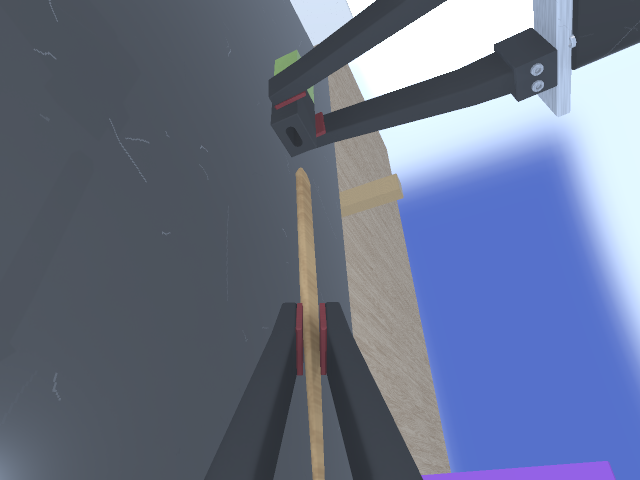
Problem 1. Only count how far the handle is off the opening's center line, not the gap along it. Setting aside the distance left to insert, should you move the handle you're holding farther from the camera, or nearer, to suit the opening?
Nearer
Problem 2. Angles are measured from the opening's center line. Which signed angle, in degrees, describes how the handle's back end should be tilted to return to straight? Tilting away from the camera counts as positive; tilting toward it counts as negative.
-3°
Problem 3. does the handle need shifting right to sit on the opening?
no
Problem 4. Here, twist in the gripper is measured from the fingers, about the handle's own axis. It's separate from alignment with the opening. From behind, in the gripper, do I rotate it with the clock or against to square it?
with
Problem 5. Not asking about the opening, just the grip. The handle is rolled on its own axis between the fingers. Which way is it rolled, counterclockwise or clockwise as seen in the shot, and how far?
Counterclockwise, 26°
